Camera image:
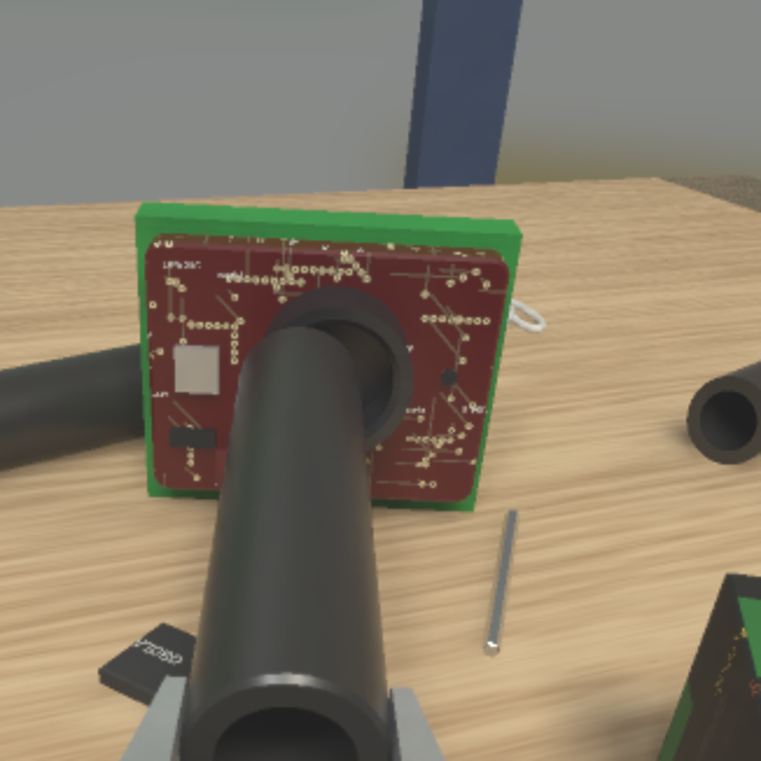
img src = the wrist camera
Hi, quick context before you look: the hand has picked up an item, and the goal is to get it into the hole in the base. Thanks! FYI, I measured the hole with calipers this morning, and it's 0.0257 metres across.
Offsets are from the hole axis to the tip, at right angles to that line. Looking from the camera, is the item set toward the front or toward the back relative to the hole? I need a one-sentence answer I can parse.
It is set toward the front.
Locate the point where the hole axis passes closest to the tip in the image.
[335, 401]
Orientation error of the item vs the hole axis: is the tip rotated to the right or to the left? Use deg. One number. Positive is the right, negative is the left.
0.0
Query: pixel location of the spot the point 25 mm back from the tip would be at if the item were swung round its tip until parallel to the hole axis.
[297, 438]
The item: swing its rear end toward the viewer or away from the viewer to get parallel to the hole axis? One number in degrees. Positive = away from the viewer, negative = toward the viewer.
0.0
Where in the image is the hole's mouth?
[334, 386]
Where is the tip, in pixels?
[299, 387]
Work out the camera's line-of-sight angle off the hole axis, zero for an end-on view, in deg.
21.5
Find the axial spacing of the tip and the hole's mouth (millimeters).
8.2
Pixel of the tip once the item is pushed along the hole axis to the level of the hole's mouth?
[299, 372]
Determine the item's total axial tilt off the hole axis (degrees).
0.0
